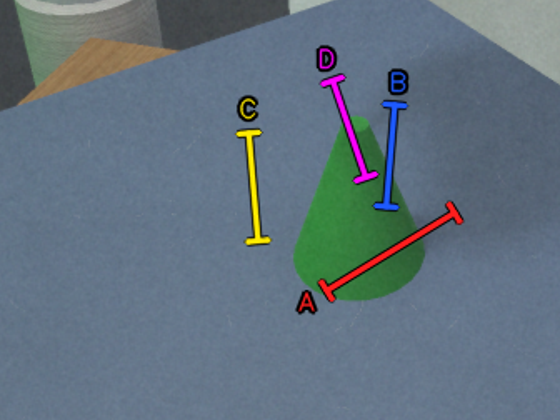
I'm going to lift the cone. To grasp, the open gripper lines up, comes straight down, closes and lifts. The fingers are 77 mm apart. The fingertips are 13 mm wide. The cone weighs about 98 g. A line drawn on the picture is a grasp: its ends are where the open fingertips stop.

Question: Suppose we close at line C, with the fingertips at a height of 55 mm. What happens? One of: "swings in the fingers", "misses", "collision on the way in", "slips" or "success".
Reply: misses
